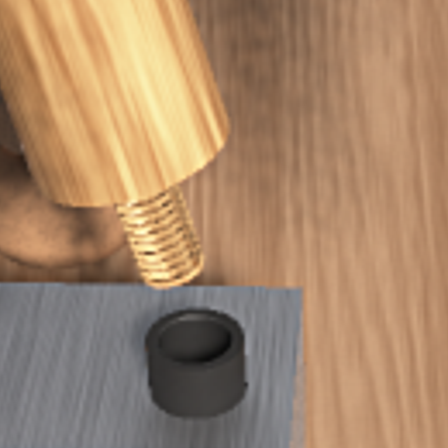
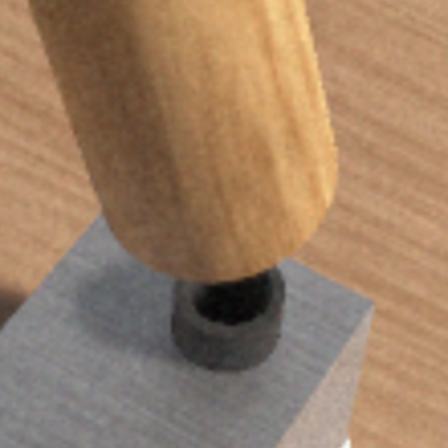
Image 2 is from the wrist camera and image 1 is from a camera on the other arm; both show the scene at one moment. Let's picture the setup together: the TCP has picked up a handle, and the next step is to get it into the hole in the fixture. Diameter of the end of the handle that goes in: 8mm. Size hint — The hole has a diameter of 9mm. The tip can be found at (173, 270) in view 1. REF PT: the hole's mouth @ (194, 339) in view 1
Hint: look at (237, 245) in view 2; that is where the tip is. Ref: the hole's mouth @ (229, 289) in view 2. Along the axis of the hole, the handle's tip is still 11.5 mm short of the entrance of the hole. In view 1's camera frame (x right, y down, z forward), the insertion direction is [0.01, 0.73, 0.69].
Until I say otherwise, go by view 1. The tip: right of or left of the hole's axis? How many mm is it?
left, 1.9 mm

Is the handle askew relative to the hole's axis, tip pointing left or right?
right

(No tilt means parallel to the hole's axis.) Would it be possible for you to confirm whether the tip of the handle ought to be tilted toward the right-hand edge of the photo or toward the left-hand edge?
It ought to be tilted toward the left-hand edge.

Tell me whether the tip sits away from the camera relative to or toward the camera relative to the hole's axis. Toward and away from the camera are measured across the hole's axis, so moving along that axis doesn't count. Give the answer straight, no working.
toward

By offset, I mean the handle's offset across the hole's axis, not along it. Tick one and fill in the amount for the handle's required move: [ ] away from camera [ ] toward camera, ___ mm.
Away from camera, 1.1 mm

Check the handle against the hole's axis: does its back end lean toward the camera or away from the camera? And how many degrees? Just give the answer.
away, 5.3°

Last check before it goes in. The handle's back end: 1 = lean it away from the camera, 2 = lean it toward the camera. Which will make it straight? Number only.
2

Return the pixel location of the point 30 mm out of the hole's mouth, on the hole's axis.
(179, 128)

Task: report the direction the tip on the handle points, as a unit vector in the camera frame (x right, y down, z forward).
[0.24, 0.75, 0.61]

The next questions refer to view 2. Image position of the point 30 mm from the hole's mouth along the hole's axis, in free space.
(243, 115)

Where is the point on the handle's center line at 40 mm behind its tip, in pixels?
(178, 40)

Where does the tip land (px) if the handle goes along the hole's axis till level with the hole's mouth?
(231, 306)

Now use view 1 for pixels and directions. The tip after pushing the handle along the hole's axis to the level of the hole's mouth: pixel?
(179, 345)

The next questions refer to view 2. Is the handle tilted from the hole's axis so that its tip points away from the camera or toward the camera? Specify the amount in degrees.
away, 10.4°

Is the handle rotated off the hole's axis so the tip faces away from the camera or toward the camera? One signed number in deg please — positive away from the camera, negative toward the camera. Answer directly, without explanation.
10.4
